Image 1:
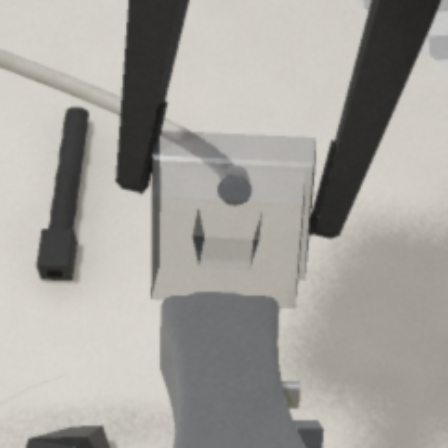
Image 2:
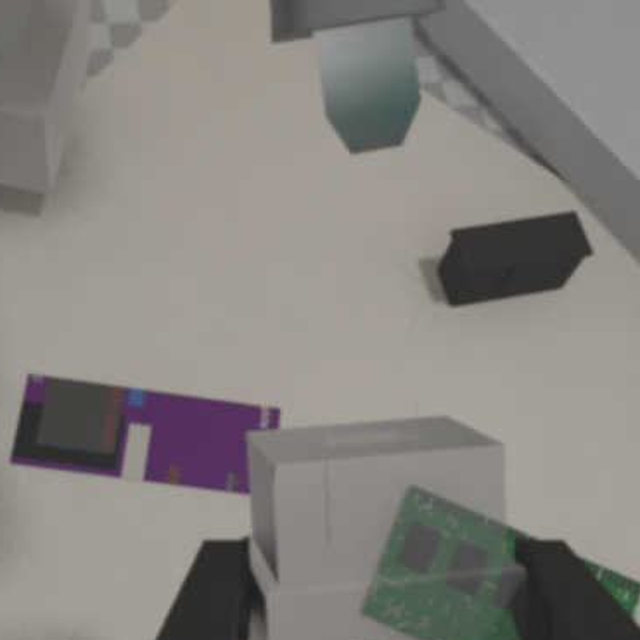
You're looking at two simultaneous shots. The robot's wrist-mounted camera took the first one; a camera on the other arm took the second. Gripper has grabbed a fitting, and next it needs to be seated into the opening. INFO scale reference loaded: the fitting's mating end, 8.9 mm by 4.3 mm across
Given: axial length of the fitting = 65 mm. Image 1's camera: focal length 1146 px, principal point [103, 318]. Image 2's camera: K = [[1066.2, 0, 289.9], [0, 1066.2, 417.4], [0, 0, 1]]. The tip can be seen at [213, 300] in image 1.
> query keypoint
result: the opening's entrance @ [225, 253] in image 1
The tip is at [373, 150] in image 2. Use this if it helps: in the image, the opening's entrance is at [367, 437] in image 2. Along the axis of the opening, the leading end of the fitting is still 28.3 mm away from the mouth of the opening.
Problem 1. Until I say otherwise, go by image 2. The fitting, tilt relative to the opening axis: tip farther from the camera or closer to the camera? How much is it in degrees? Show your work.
Tip at [373, 150]
10 mm back along its center line: [357, 36]
If it were straight, that would be at [369, 36]
The difference has a component of 2.2 px closer to the camera
At about 1.97 px/mm, that's 2.2 / 1.97 = 1.1 mm
Its tail end leans asin(1.1 / 10) = 6° that way, so its tip points farther from the camera
Answer: farther, 6°
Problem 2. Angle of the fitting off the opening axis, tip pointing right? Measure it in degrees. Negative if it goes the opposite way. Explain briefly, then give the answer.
Tip at [373, 150]
10 mm back along its center line: [357, 36]
If it were straight, that would be at [369, 36]
The difference has a component of 11.8 px left
At about 11.16 px/mm, that's 11.8 / 11.16 = 1.1 mm
Its tail end leans asin(1.1 / 10) = 6° that way, so its tip points right
Answer: 6
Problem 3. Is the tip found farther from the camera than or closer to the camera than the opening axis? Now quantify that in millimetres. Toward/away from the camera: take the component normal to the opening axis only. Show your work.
Image 2: tip at [373, 150], opening at [367, 437]
Image 1: tip at [213, 300], opening at [225, 253]
Let g be the gap along the axis, d the offset away from image 2's camera, and s the offset to the right in image 2
s ≈ 1.7 mm
In image 2 it looks 26.4 mm out along the axis: 0.98 g + 0.19 d = 26.4
In image 1 it looks 6.2 mm out along the axis: 0.46 g + 0.88 d - 0.13 s = 6.2
Solving: g = 28.4 mm, d = -7.6 mm
Answer: closer, 7.6 mm
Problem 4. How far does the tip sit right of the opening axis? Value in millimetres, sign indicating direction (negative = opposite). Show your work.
Tip at [373, 150], opening at [367, 437]
Gap along the axis ≈ 28.3 mm
Pushed straight in, it lands at [384, 451]
Its miss has a component of 16.6 px right
Scale that way ≈ 10.03 px/mm
Offset = 16.6 / 10.03 = 1.7 mm
Answer: 1.7
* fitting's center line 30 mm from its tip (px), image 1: [229, 419]
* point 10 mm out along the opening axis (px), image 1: [220, 284]
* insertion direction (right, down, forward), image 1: [0.16, -0.50, 0.85]
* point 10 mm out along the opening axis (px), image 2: [363, 341]
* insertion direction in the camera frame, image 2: [0.05, 0.98, 0.17]
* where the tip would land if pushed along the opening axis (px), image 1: [228, 208]
